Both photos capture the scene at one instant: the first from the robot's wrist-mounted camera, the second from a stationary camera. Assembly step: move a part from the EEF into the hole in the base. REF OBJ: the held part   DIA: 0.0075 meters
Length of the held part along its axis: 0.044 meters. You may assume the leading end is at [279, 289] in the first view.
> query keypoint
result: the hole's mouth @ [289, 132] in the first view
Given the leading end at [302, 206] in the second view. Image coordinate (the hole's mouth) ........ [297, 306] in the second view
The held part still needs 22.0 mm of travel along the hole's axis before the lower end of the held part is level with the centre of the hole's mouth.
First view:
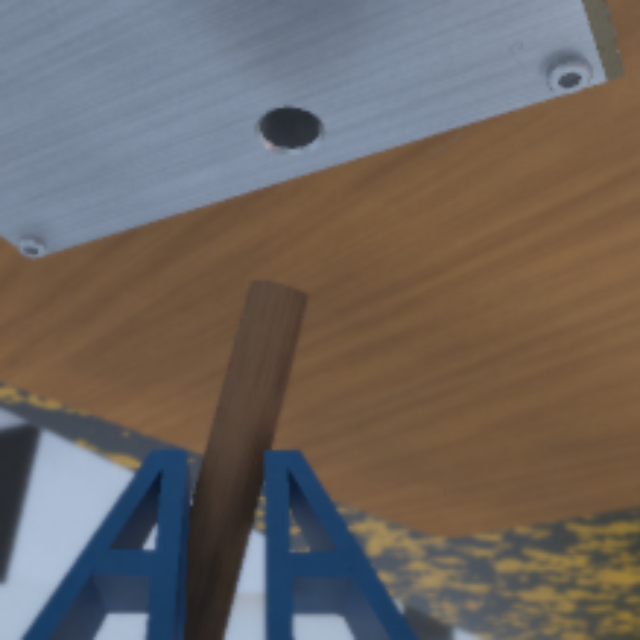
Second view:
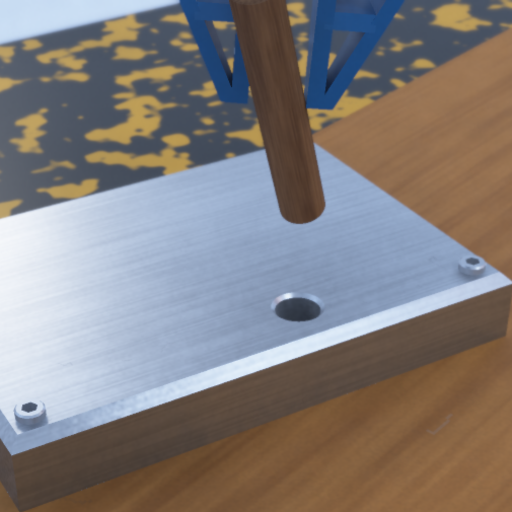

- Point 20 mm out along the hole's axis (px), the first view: [280, 257]
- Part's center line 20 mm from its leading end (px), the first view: [237, 452]
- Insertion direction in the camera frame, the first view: [0.09, -0.83, 0.55]
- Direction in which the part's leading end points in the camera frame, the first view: [0.26, -0.94, 0.22]
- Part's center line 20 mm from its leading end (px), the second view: [282, 116]
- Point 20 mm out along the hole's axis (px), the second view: [300, 205]
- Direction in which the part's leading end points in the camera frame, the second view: [0.20, 0.56, 0.80]
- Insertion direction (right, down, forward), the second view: [0.02, 0.81, 0.58]
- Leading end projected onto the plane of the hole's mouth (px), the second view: [299, 319]
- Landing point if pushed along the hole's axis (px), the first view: [289, 152]
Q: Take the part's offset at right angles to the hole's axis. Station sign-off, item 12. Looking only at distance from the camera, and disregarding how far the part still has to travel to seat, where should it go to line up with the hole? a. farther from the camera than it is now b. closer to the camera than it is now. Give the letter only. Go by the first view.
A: b
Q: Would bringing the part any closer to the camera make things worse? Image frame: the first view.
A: No
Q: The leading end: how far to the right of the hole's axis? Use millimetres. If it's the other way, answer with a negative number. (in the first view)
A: 0.2
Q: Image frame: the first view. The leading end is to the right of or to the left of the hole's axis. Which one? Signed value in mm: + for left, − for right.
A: -0.2
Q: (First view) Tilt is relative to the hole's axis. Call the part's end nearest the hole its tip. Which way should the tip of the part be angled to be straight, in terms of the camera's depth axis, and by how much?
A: Away from the camera, 20°
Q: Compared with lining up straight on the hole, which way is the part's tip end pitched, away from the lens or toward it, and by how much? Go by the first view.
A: Toward the lens, 20°
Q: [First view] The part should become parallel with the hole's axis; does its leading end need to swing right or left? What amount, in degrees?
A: 10° left
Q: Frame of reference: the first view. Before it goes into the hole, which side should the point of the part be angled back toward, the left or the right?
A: It should be angled back toward the left.
